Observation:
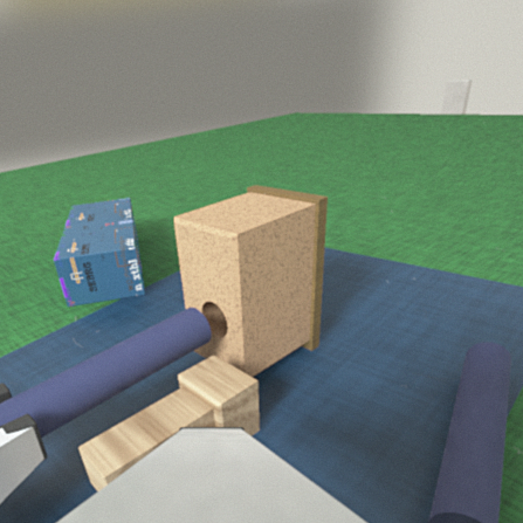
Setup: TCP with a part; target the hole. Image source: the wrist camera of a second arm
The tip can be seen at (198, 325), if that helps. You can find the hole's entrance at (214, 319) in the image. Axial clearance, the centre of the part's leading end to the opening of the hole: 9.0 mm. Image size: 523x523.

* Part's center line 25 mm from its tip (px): (150, 351)
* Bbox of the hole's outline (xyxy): [201, 301, 227, 337]
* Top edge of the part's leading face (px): (189, 307)
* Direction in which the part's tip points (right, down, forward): [0.76, -0.44, 0.48]
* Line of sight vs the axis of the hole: 57°
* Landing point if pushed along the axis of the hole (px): (214, 317)
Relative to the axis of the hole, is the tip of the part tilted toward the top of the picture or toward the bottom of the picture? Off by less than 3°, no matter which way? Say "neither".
neither
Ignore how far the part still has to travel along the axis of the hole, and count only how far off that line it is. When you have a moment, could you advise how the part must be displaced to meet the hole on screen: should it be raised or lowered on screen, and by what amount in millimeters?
Lowered, 1 mm
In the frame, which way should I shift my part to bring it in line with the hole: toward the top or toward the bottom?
bottom
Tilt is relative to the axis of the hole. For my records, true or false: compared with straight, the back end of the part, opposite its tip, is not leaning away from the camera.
False
